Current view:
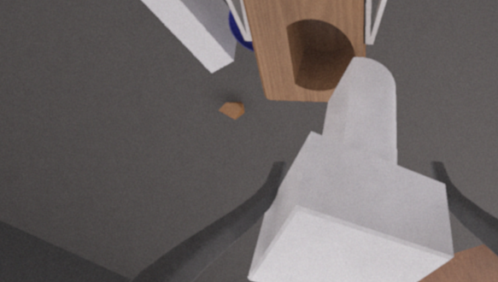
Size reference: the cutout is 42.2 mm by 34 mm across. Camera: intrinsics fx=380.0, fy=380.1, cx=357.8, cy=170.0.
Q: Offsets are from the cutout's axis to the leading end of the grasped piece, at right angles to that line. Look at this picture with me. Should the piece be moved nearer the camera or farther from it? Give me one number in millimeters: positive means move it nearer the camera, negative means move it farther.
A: +8.1 mm
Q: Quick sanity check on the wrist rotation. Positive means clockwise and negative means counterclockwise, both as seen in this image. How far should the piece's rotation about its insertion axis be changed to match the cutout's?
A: -27°
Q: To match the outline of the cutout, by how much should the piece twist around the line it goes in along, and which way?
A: Anticlockwise, 27°.
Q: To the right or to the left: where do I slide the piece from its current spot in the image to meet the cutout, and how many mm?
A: To the left, 25.2 mm
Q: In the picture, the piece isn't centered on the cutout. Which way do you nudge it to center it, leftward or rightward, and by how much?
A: Leftward, 25.2 mm
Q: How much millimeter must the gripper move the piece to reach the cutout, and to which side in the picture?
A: 25.2 mm to the left
